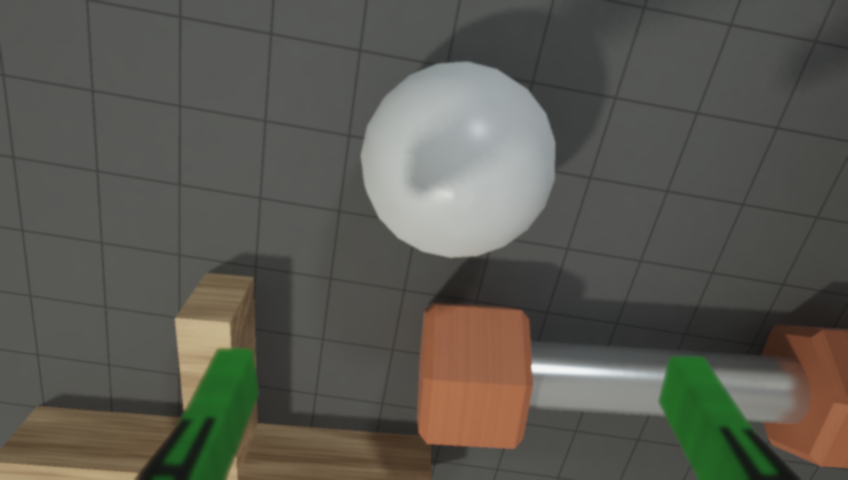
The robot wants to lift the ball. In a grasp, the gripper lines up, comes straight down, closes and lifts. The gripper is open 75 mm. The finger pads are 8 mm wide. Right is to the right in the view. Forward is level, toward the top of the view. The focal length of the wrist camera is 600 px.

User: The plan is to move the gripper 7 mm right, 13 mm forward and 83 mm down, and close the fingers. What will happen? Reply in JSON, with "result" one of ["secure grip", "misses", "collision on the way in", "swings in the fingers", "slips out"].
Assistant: {"result": "secure grip"}

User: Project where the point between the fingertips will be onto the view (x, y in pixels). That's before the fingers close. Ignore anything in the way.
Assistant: (471, 166)

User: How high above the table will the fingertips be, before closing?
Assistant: 27 mm

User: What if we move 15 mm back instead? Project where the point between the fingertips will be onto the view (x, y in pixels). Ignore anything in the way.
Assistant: (458, 436)

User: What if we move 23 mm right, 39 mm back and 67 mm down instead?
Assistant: (518, 338)

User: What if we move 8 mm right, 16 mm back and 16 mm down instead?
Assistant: (488, 385)

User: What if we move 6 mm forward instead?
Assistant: (460, 350)

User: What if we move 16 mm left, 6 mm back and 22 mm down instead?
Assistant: (383, 334)
